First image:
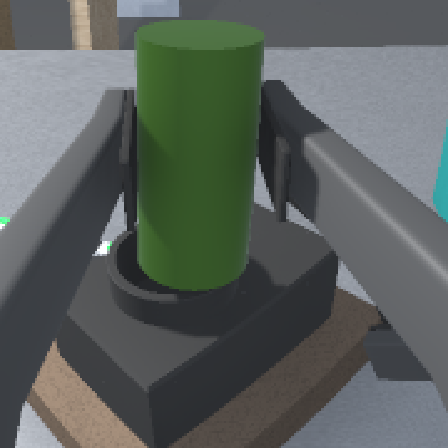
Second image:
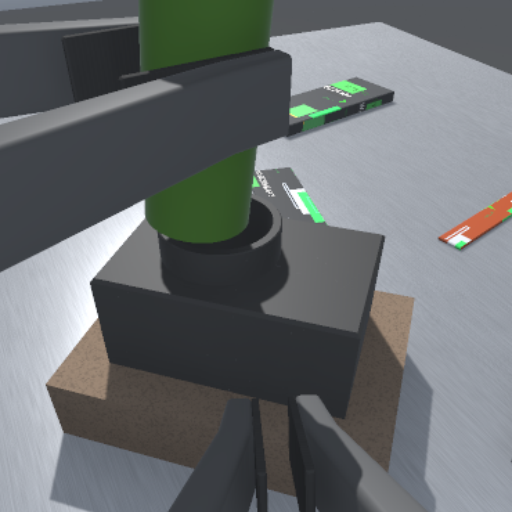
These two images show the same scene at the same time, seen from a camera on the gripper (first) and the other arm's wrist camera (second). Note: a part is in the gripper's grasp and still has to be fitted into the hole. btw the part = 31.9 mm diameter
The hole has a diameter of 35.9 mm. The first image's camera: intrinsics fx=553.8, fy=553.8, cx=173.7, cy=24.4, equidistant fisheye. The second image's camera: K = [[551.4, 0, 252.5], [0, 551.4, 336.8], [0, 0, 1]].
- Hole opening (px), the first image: (171, 255)
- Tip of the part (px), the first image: (192, 256)
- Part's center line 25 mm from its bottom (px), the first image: (195, 183)
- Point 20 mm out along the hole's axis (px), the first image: (169, 205)
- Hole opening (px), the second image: (219, 219)
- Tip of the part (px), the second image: (197, 213)
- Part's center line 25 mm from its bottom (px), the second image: (200, 134)
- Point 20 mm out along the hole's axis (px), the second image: (217, 162)
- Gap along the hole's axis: 8.9 mm
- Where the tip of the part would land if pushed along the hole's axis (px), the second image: (199, 238)
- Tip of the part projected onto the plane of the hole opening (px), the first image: (193, 278)

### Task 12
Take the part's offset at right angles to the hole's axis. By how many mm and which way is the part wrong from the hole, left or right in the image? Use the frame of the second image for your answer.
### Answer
7.0 mm left

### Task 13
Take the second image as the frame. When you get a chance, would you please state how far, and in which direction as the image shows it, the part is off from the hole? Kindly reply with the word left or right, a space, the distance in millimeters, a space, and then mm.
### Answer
left 7.0 mm

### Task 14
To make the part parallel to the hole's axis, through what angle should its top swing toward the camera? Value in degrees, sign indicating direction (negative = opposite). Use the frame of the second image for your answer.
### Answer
-1

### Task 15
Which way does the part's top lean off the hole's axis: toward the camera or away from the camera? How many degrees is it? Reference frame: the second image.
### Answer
1° toward

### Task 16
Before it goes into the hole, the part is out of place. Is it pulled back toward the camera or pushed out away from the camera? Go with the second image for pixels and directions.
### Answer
Pulled back

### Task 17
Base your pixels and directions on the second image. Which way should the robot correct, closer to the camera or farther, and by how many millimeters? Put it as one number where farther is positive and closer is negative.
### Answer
+10.8 mm

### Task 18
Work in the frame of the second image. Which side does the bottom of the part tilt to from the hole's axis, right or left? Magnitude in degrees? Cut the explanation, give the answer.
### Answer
6° left

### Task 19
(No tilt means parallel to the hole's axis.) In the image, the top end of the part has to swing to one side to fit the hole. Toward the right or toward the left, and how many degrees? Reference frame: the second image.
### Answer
Toward the left, 6°
